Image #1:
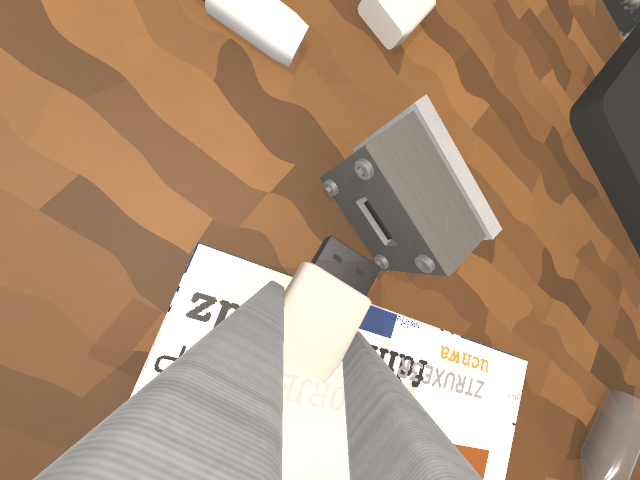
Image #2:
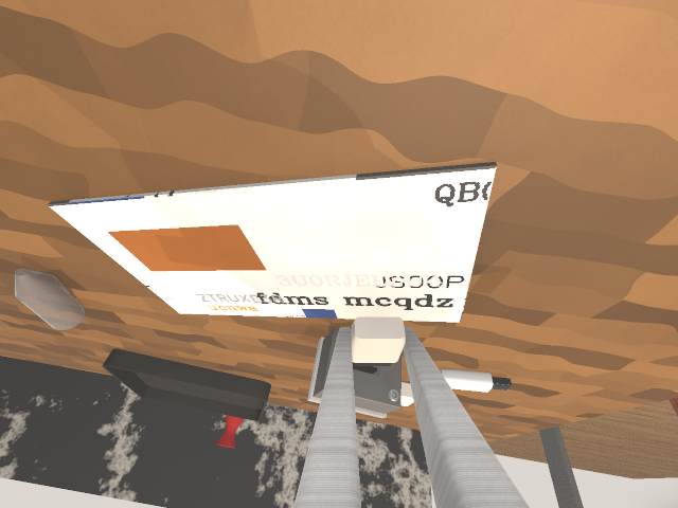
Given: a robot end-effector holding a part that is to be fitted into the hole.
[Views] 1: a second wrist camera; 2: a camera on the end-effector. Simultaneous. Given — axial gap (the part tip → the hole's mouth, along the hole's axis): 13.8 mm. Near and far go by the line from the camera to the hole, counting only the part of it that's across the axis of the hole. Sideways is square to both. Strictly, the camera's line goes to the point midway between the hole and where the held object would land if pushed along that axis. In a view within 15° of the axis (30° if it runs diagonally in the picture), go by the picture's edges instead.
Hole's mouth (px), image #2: (365, 365)
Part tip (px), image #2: (372, 359)
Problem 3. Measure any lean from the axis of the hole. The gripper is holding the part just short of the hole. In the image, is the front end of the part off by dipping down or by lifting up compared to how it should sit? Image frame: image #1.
up
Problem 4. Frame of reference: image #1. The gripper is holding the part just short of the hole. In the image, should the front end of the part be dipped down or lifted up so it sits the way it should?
down
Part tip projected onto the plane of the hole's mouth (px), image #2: (361, 366)
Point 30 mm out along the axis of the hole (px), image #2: (389, 349)
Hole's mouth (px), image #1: (376, 222)
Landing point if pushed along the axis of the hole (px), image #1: (380, 227)
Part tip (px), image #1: (352, 252)
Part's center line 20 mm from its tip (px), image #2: (375, 344)
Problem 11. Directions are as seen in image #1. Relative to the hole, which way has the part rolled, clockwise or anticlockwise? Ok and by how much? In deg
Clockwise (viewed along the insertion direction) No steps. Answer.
8° anticlockwise
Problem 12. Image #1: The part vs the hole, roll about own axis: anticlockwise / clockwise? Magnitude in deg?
8° anticlockwise
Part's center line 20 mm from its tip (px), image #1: (322, 307)
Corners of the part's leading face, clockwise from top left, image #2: (353, 353), (389, 353), (390, 366), (354, 366)
